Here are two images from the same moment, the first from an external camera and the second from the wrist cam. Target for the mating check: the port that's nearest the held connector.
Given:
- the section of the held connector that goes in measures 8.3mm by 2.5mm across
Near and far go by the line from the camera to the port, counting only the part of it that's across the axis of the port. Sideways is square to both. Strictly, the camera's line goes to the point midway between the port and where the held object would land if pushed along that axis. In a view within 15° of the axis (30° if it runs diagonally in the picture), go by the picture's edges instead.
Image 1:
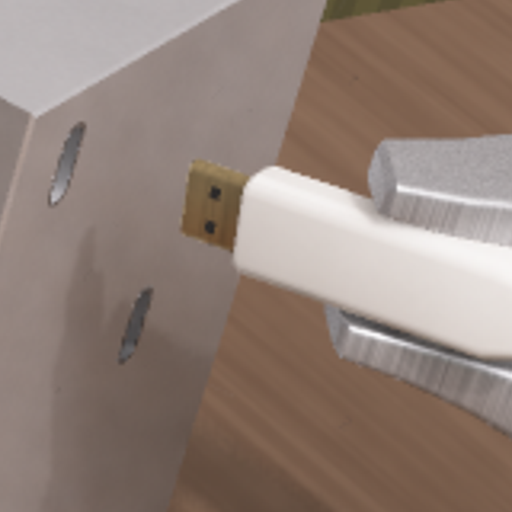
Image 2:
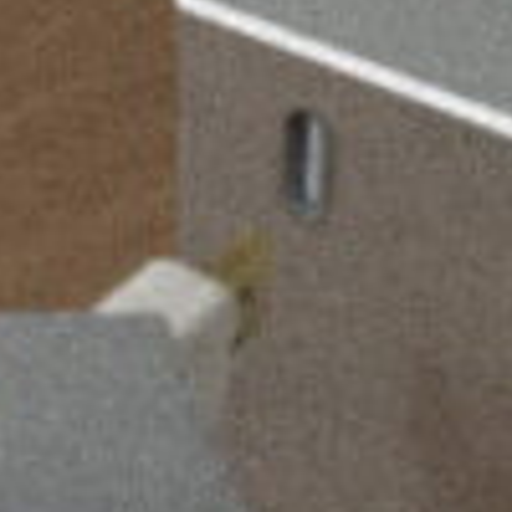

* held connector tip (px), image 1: (189, 196)
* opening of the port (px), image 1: (66, 164)
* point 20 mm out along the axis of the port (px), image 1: (236, 254)
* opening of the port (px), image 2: (307, 167)
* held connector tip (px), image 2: (252, 284)
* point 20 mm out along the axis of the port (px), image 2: (126, 352)
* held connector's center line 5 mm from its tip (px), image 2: (207, 323)
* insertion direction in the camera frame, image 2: [0.63, -0.63, 0.46]
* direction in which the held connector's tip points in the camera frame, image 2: [0.63, -0.52, 0.58]
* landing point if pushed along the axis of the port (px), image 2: (357, 174)
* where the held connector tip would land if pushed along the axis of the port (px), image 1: (88, 143)
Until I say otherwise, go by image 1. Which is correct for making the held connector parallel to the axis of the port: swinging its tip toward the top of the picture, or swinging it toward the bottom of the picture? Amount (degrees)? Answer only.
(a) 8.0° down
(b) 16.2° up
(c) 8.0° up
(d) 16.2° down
c
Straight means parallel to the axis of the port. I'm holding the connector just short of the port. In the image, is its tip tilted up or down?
Down
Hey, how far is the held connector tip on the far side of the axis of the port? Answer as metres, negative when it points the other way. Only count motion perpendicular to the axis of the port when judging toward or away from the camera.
0.003
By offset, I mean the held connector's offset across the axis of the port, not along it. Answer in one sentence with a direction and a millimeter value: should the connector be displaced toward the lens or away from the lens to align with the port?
It should be displaced 3 mm toward the lens.
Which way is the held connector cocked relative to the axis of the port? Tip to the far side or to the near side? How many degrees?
4.1° to the far side
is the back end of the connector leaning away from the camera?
no
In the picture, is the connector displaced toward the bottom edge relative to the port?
No
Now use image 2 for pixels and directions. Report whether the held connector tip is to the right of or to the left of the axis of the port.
right
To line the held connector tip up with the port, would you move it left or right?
left
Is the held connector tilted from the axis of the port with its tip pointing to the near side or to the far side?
far side
